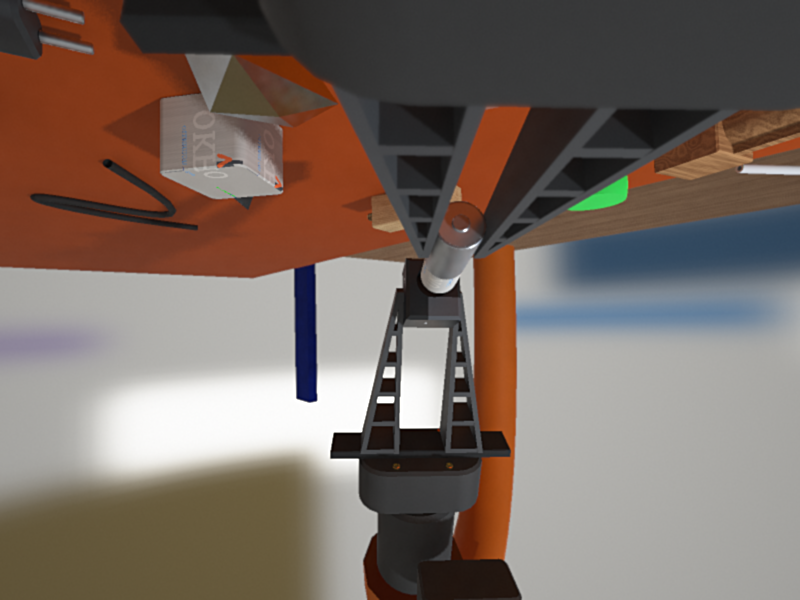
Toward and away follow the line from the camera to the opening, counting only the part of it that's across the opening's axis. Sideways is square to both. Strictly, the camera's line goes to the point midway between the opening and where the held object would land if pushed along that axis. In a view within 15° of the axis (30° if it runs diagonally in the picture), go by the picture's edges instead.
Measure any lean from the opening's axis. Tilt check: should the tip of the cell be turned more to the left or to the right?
left
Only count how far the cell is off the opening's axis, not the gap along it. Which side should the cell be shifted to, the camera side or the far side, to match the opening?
The far side, 1.6 mm.
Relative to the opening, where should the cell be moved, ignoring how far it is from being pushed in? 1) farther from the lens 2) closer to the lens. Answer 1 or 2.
1
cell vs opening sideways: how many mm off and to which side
1.2 mm, right
